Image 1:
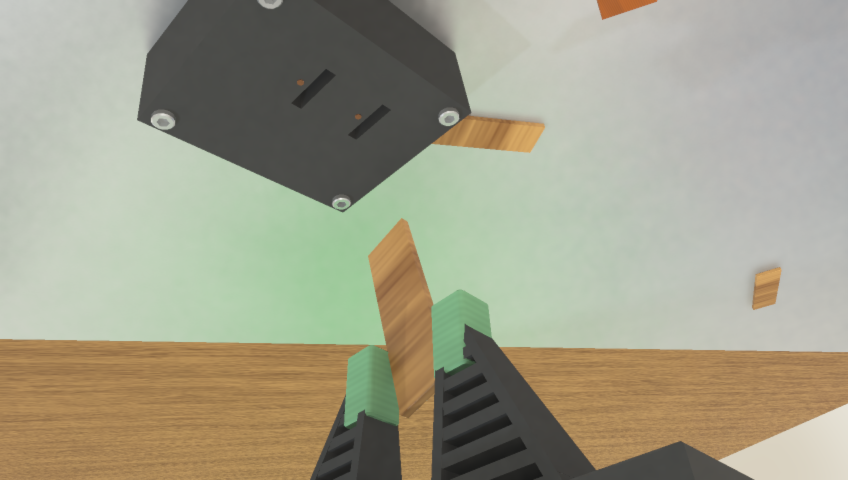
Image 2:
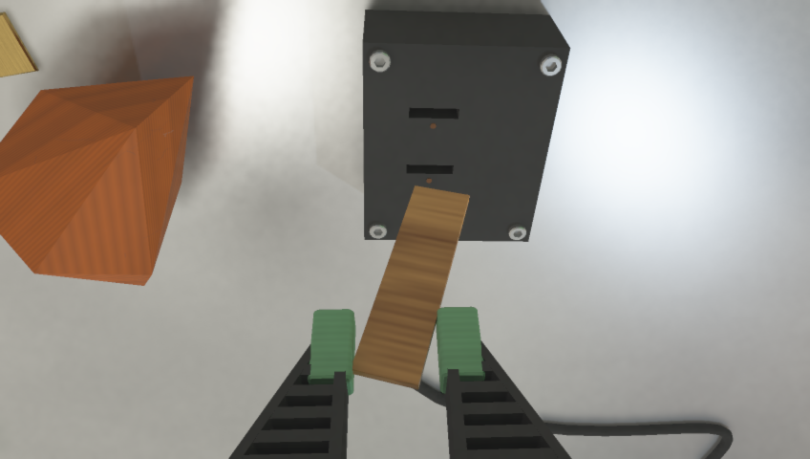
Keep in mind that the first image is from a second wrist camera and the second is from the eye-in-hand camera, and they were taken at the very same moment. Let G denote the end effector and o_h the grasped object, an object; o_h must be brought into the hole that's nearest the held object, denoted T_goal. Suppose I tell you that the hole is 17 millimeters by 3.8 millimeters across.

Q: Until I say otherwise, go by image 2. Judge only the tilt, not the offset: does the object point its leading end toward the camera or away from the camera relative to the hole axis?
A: Toward
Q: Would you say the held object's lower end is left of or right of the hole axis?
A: Left
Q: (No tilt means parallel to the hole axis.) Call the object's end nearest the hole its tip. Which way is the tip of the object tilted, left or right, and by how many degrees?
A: Right, 18 degrees
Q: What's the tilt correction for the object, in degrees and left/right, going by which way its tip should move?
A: 18° left
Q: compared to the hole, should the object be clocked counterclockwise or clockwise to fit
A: clockwise
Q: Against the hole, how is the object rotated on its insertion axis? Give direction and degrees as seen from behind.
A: Anticlockwise 2°
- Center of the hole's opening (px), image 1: [369, 122]
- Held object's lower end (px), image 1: [387, 238]
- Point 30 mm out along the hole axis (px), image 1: [379, 194]
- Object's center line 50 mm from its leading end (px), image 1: [420, 369]
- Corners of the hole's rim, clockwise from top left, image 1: [347, 134], [382, 104], [391, 109], [356, 139]
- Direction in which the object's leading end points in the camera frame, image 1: [-0.19, -0.57, 0.80]
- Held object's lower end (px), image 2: [442, 192]
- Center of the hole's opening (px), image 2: [434, 113]
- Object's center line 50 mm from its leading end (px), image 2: [393, 349]
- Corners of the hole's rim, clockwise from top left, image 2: [409, 107], [459, 108], [458, 118], [408, 117]
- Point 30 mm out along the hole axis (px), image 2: [440, 161]
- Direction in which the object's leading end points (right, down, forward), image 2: [0.26, -0.75, 0.61]
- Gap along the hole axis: 46.3 mm
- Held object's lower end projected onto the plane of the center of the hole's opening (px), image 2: [431, 113]
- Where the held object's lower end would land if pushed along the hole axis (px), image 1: [370, 121]
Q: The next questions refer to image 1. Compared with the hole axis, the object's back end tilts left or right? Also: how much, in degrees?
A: Right, 4 degrees
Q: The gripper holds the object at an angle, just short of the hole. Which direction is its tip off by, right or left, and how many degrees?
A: Left, 4 degrees
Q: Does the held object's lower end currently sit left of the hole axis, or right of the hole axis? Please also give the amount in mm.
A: Right, 0.6 mm
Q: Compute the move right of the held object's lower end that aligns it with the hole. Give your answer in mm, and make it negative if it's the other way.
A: -0.6
